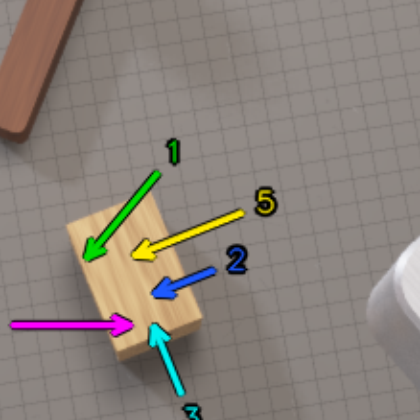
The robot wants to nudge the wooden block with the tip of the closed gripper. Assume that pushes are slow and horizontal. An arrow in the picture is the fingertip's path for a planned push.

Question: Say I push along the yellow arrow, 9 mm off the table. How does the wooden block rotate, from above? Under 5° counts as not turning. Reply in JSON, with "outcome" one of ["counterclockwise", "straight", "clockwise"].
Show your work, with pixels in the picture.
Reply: The push goes from (241, 213) to (135, 255).
In the picture, it goes mostly left.
The center of mass is at (134, 278).
The push's line passes above the center of mass.
Pushing left, above the center of mass, turns it counterclockwise.
Answer: {"outcome": "counterclockwise"}
